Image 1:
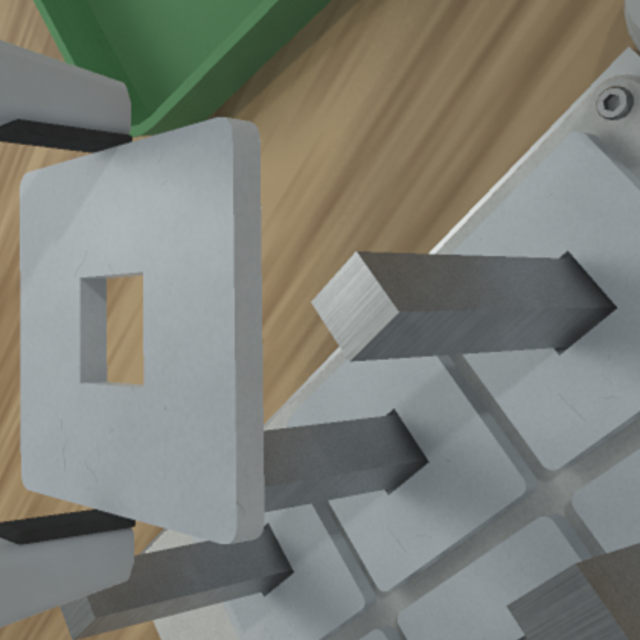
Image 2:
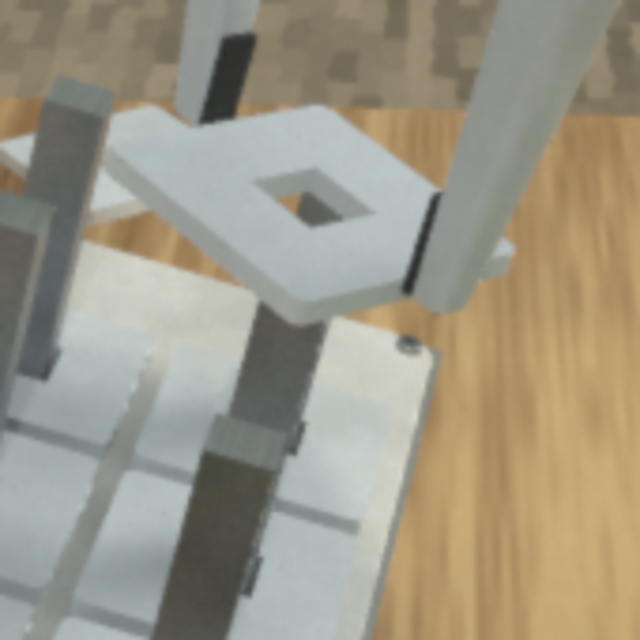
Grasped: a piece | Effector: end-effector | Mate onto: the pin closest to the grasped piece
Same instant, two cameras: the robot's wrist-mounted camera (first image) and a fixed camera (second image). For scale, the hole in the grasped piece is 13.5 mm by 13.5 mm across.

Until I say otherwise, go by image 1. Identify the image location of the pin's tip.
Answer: (352, 306)
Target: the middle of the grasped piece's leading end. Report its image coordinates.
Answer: (137, 329)
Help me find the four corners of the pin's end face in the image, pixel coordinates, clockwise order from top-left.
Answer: (356, 251), (398, 312), (349, 361), (311, 302)
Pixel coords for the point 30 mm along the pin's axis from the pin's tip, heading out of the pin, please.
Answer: (194, 309)
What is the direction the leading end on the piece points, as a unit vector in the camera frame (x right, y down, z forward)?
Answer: [0.83, 0.01, 0.56]
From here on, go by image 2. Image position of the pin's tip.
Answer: (245, 441)
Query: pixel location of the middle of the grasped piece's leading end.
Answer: (306, 221)
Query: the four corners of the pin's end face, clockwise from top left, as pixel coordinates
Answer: (216, 412), (287, 434), (274, 471), (202, 449)
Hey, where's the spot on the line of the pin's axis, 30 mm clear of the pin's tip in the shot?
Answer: (292, 273)
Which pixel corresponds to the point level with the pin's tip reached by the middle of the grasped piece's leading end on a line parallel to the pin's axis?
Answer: (248, 429)
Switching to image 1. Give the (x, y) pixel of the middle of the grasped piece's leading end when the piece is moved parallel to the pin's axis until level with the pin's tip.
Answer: (338, 323)
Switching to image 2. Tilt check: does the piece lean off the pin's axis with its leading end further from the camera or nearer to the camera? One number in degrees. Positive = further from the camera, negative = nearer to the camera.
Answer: 1
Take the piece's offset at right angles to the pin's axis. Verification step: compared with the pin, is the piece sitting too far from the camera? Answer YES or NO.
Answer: YES
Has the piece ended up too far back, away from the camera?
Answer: Yes
